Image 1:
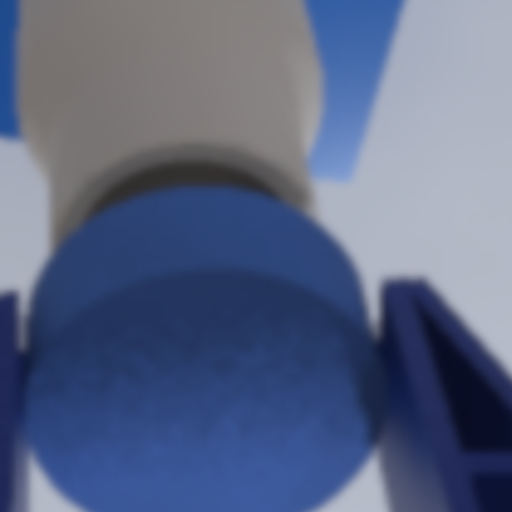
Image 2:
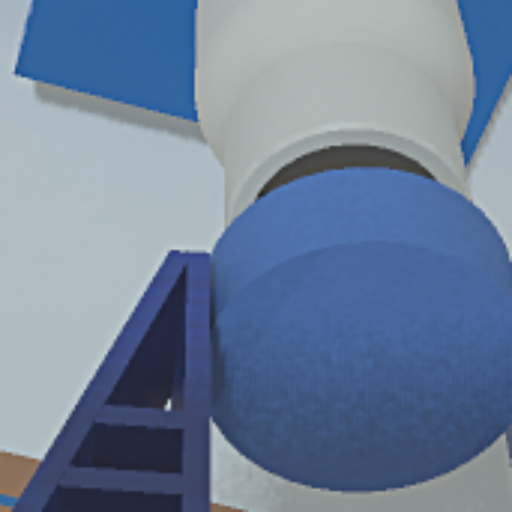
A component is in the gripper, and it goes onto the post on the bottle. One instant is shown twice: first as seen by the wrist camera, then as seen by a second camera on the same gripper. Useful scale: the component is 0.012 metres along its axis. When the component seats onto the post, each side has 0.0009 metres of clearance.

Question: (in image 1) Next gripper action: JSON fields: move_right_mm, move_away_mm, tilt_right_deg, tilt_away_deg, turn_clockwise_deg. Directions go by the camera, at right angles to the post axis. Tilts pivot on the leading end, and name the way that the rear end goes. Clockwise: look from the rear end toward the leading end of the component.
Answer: {"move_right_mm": -0.1, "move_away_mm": 0.0, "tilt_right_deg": 0, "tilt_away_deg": 0, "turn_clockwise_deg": 0}
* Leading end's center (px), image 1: (195, 325)
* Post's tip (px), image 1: (186, 253)
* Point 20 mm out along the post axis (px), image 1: (202, 392)
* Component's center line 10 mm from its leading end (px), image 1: (203, 399)
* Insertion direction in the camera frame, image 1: [-0.01, -0.55, 0.84]
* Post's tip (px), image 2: (350, 229)
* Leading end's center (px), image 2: (357, 294)
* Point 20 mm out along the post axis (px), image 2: (364, 354)
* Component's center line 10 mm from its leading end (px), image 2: (365, 360)
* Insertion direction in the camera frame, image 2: [-0.01, -0.55, 0.84]
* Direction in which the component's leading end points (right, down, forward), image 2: [-0.01, -0.55, 0.84]
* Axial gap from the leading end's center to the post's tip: 10.8 mm
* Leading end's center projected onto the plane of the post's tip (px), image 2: (349, 229)
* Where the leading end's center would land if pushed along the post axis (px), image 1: (187, 253)
